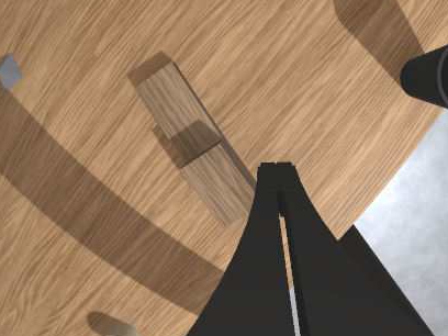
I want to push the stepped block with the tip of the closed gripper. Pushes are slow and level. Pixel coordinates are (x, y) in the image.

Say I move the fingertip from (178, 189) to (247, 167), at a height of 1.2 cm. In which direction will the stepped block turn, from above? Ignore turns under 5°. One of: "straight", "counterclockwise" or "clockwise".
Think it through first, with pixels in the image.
In the image, it goes mostly right.
The center of mass is at (208, 157).
The push's line passes below the center of mass.
Pushing right, below the center of mass, turns it counterclockwise.
Answer: counterclockwise
